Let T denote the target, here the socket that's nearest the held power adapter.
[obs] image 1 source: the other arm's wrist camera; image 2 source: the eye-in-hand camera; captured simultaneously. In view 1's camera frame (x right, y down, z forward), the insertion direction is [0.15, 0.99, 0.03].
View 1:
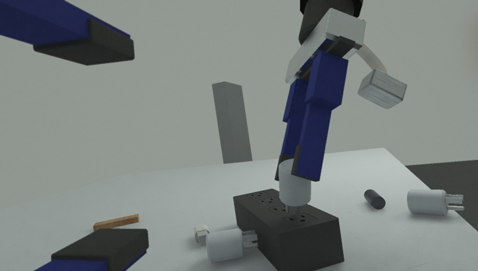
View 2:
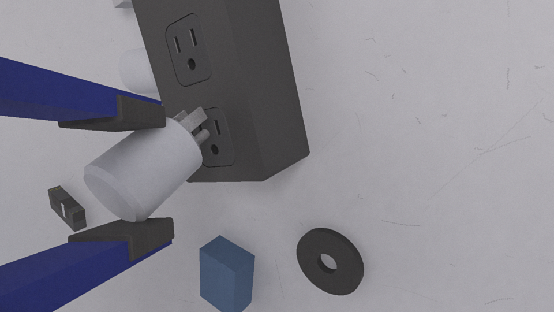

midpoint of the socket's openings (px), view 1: (299, 218)
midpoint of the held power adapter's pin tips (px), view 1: (295, 212)
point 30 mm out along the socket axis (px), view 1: (295, 189)
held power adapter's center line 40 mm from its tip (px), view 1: (294, 179)
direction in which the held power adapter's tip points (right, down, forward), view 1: [0.07, 0.93, 0.37]
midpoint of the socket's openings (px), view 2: (211, 138)
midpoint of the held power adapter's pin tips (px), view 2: (200, 122)
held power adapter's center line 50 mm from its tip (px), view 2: (121, 189)
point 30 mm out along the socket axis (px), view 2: (161, 155)
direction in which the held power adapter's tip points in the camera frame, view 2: [0.49, -0.61, 0.62]
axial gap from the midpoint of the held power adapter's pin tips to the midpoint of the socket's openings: 4 mm
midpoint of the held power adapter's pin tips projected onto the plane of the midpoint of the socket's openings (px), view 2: (206, 120)
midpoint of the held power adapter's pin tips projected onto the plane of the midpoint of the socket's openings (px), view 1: (295, 216)
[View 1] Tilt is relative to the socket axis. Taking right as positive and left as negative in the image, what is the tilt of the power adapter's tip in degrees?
-6.7°
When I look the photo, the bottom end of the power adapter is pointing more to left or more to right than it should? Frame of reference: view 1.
left
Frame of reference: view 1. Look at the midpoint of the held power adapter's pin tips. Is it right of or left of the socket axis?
left
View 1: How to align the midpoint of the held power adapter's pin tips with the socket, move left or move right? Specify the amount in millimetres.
right, 4 mm
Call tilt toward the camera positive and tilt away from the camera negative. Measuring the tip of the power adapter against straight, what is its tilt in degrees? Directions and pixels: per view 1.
-19.2°
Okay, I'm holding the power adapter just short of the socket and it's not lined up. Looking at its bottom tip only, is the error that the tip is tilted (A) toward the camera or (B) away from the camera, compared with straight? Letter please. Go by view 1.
B
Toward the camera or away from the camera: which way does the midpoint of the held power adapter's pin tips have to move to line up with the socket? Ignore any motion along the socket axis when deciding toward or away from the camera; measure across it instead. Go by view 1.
toward
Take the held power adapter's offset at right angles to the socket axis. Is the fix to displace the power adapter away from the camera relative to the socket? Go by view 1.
No
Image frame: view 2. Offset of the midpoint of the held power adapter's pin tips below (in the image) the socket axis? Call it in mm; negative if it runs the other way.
-9
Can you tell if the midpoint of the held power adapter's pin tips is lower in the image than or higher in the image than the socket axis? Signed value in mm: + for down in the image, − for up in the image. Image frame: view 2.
-9
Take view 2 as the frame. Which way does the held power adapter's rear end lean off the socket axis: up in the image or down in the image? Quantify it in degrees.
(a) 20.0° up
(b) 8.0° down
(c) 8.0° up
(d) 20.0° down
d
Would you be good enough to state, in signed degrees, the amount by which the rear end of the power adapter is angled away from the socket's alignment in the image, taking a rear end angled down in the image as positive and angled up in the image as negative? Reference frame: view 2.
+20.0°
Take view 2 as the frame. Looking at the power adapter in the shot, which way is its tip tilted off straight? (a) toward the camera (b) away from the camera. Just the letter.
a
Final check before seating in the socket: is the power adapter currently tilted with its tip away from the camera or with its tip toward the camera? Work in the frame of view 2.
It is tilted with its tip 3.4° toward the camera.
